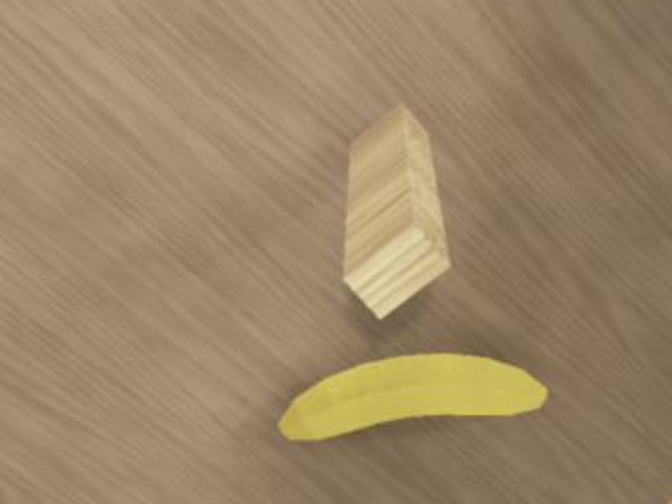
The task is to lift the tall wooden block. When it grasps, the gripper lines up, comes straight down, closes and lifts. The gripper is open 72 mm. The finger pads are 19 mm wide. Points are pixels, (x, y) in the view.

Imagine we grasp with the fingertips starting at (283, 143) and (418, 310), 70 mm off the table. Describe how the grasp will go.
It's held firmly, and lifts cleanly.
